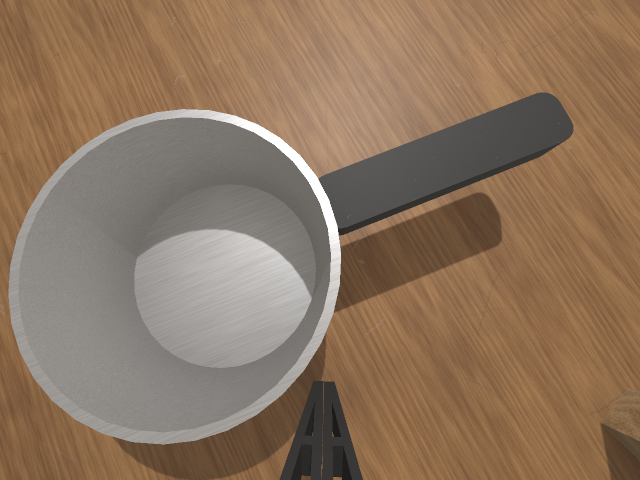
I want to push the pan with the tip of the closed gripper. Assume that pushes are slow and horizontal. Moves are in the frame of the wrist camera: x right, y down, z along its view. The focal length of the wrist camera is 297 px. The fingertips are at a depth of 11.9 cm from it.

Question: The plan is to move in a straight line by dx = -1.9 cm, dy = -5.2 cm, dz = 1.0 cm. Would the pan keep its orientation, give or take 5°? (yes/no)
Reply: no
